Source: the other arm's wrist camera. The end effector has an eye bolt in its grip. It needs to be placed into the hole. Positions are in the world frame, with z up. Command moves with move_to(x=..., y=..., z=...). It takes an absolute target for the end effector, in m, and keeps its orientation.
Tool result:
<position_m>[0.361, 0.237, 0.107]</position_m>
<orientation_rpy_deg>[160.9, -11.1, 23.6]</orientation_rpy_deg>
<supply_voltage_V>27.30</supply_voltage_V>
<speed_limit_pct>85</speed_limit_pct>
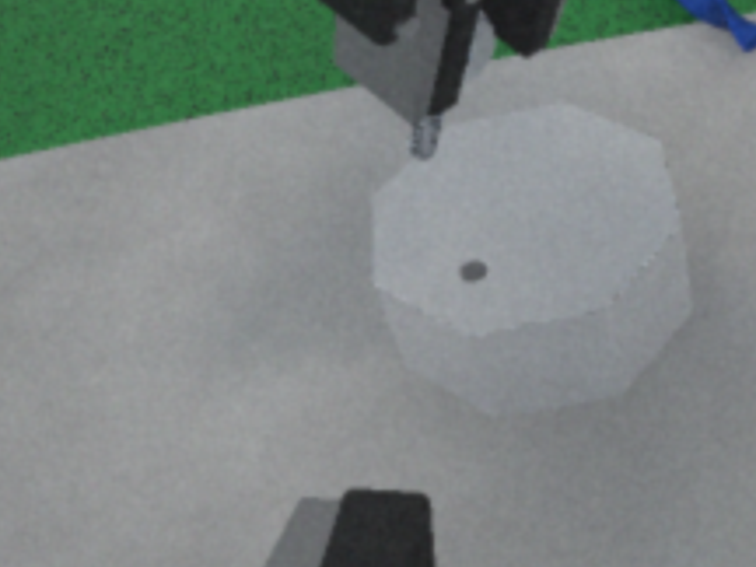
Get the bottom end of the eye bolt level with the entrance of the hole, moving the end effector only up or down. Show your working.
Now at [0.361, 0.237, 0.107]
Move by [0.000, 0.000, -0.032]
x: 0.361 + 0.000 = 0.361
y: 0.237 + 0.000 = 0.237
z: 0.107 - 0.032 = 0.075
So: move_to(x=0.361, y=0.237, z=0.075)
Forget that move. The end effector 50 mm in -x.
move_to(x=0.311, y=0.237, z=0.107)
